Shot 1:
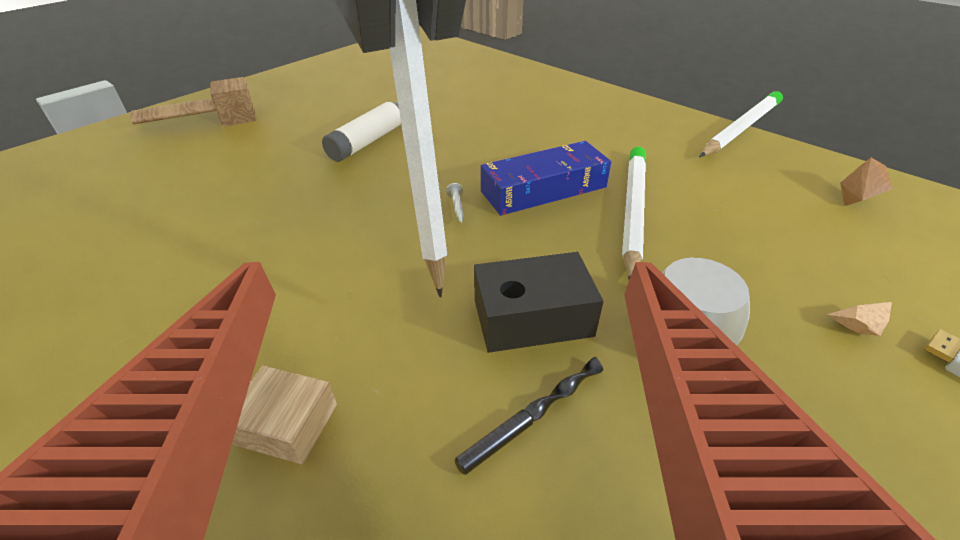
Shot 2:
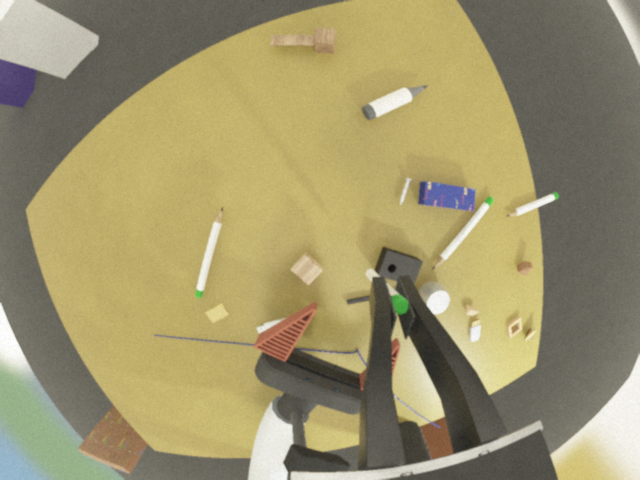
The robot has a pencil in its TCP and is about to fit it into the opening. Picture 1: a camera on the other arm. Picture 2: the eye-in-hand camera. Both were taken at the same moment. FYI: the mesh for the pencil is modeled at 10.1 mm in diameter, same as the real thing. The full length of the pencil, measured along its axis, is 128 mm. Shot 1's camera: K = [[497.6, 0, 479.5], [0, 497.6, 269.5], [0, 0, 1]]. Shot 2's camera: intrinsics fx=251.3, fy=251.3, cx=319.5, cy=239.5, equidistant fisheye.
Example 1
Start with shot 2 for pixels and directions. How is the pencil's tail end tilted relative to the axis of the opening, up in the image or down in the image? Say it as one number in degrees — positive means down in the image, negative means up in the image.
-7
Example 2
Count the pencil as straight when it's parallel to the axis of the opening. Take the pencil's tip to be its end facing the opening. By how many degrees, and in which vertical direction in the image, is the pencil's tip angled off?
7° down
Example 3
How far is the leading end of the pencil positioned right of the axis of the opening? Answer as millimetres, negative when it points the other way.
-31.4
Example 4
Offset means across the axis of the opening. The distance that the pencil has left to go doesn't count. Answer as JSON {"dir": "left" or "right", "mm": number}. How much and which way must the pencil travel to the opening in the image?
{"dir": "right", "mm": 31.4}
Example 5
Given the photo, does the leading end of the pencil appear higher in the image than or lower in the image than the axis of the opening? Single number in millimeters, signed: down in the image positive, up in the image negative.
-1.6
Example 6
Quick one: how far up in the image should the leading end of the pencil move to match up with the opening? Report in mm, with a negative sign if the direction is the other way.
-1.6
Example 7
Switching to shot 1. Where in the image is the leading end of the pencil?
[440, 296]
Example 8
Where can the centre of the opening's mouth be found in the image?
[512, 289]
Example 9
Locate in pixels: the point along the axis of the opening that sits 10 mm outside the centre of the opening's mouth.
[513, 271]
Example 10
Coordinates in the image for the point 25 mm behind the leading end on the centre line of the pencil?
[432, 241]
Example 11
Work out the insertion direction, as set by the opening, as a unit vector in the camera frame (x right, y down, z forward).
[0.00, 0.74, 0.67]
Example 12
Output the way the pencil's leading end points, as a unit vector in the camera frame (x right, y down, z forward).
[0.06, 0.81, 0.59]
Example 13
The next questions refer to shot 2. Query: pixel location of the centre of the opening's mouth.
[392, 268]
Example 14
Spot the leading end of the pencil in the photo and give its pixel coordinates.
[366, 269]
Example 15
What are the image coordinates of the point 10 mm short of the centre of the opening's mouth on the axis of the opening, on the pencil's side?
[394, 271]
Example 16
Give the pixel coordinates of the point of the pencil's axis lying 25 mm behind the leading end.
[371, 274]
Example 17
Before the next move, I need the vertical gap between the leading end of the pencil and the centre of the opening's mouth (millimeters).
9.0
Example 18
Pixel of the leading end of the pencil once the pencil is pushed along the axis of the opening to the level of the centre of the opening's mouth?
[365, 267]
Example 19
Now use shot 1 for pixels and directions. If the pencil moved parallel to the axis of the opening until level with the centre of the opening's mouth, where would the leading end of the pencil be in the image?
[441, 312]
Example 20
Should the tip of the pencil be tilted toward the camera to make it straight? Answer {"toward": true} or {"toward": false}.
{"toward": false}
